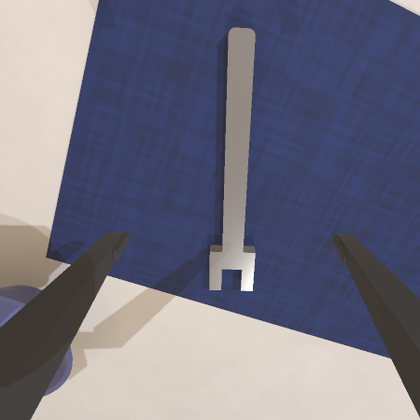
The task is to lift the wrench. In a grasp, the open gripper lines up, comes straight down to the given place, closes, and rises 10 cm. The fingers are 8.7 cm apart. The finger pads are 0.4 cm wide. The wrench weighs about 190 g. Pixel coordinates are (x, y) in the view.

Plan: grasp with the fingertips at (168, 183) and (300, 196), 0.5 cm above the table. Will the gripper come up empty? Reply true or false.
false
